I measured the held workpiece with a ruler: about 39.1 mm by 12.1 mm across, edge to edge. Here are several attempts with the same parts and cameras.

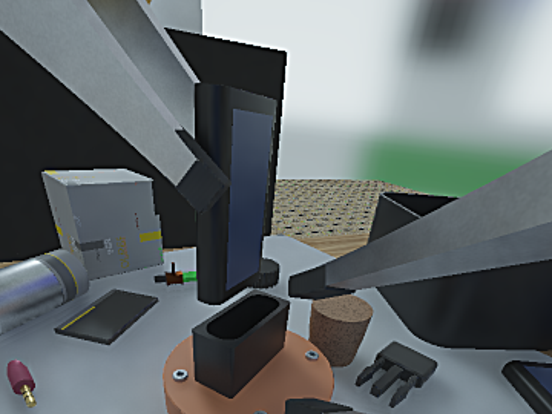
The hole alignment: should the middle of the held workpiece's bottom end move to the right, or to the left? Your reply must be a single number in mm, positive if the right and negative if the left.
7.0
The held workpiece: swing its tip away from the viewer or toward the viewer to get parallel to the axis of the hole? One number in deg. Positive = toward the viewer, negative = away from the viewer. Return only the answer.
-2
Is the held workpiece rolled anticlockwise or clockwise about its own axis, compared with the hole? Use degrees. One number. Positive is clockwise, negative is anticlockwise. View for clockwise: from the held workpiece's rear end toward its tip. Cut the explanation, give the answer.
-4

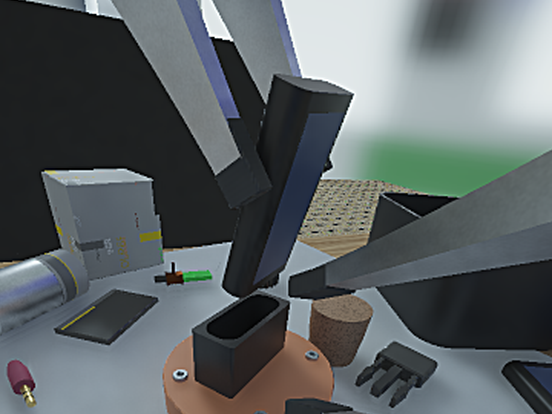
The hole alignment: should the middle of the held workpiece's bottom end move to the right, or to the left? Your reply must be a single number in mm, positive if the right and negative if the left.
-3.3
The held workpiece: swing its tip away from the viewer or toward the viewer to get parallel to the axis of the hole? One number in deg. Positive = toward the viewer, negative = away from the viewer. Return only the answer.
11
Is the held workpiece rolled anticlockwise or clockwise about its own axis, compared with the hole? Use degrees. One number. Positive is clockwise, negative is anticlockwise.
0

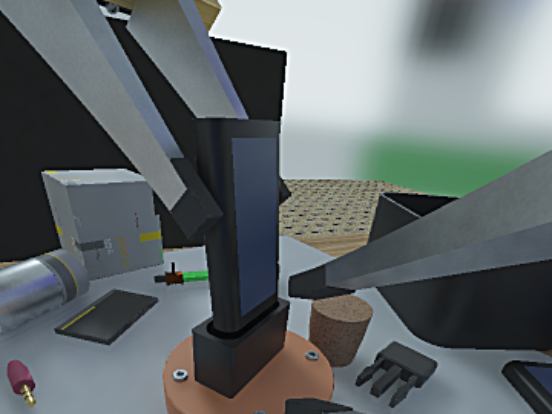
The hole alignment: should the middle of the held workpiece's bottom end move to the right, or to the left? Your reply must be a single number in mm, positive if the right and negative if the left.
-1.1
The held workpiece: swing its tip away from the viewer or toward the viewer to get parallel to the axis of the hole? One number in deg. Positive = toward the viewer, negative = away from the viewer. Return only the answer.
-3
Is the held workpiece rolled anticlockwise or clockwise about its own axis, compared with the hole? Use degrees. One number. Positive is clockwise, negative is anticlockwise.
0

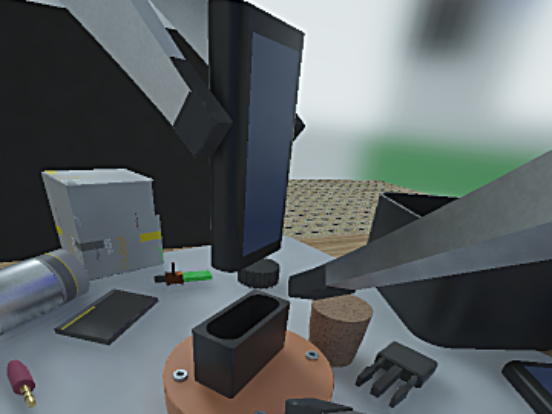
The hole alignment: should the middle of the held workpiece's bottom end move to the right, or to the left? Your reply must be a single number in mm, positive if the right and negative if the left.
0.0
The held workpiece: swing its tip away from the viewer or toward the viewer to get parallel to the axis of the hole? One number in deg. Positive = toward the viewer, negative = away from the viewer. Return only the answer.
0
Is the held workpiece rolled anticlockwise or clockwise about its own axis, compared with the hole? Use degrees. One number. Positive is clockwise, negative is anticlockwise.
0

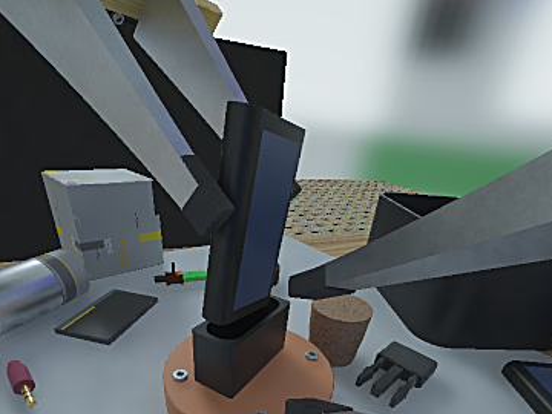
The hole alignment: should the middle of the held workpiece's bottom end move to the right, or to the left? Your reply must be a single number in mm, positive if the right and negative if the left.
3.4
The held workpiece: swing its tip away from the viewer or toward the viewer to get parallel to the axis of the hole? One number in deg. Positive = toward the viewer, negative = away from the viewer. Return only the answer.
-6
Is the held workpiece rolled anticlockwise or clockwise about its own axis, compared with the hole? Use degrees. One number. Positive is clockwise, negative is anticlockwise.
0

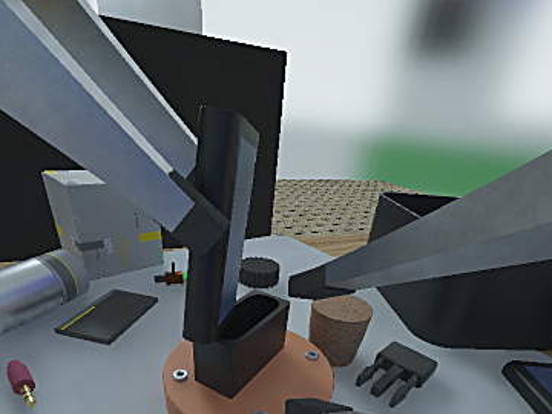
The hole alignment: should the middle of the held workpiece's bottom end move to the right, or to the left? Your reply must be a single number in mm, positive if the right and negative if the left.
14.4
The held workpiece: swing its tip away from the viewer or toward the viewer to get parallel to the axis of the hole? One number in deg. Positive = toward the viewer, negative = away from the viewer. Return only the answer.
-9
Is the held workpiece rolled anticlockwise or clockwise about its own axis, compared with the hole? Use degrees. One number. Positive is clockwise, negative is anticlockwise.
-22

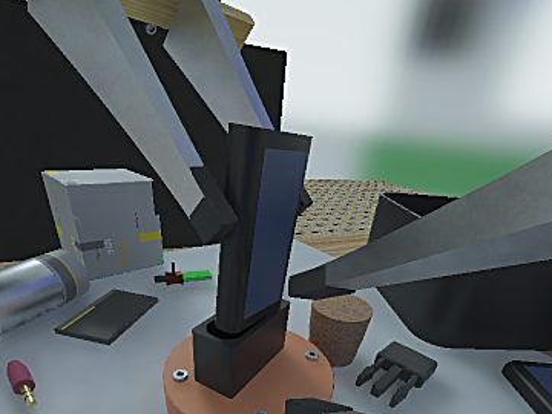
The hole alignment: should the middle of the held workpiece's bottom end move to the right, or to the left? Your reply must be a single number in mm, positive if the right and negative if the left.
-2.0
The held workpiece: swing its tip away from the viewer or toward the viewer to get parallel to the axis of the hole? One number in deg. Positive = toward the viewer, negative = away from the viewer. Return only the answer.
-2
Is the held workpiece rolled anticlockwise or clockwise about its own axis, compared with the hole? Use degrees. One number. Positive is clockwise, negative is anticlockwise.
3

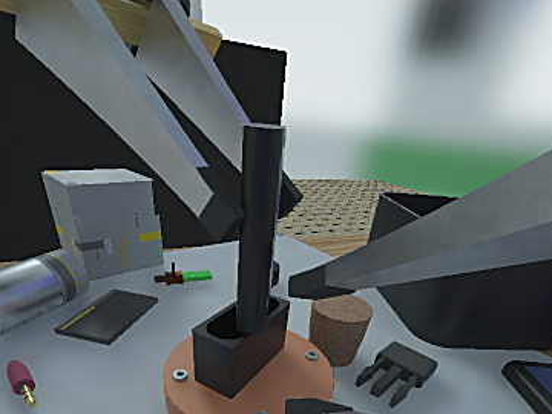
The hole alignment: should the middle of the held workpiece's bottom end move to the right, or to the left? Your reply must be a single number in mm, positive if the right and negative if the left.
-3.7
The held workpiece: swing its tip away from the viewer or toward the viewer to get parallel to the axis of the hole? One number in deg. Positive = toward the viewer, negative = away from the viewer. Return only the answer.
0
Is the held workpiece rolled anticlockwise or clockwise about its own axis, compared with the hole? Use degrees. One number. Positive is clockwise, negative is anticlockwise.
-26
